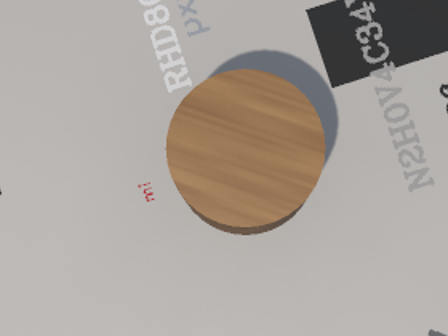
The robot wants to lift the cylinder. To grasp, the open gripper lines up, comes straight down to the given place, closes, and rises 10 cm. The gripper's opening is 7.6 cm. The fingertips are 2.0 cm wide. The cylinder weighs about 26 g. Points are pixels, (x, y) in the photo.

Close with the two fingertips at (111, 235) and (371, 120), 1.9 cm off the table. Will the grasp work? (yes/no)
yes
